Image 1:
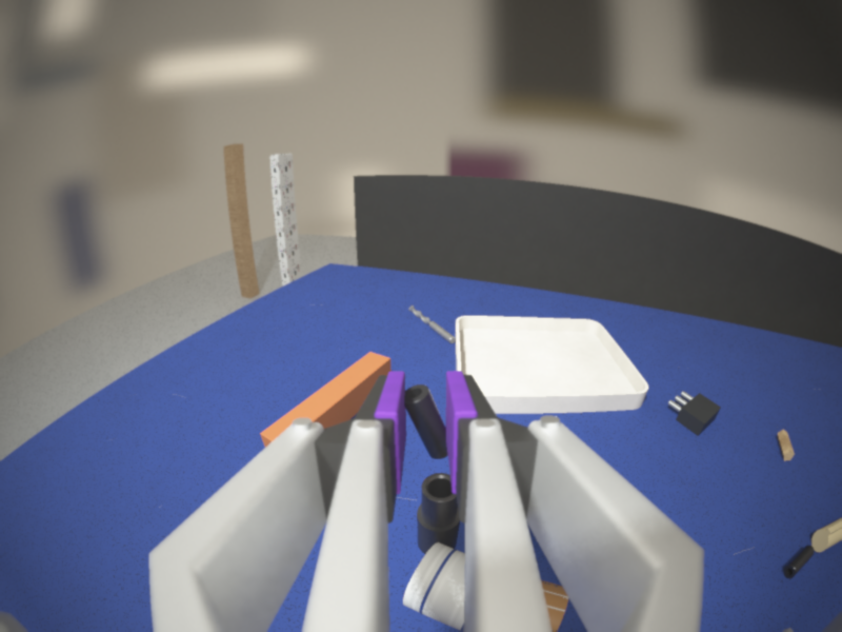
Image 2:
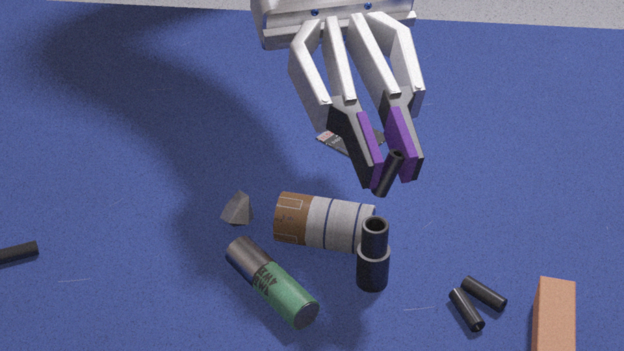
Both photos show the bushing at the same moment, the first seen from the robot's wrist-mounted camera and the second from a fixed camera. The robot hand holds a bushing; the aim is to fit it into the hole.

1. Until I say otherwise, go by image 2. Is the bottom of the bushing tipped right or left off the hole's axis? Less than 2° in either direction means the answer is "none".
left

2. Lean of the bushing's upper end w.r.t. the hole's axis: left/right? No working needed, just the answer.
right

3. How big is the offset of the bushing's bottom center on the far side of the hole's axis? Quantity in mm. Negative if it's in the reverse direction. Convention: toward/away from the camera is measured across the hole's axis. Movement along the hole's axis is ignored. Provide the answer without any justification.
1.0

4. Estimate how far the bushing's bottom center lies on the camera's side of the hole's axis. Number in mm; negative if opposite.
-1.0

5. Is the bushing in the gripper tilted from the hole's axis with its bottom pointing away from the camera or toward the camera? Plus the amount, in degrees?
toward, 6.4°

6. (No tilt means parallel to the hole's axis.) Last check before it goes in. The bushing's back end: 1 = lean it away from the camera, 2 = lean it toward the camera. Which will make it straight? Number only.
2
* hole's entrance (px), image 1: [440, 486]
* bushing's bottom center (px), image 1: [441, 449]
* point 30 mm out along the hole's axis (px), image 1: [443, 436]
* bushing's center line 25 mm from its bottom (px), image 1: [417, 400]
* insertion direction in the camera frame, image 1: [0.00, 0.91, 0.42]
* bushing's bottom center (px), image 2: [378, 192]
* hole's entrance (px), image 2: [375, 224]
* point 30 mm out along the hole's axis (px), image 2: [378, 185]
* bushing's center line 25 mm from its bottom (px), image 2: [395, 158]
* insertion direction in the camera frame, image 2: [0.00, 0.76, 0.65]
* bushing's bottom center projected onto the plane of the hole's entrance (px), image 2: [376, 223]
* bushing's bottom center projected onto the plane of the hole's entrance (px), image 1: [438, 488]
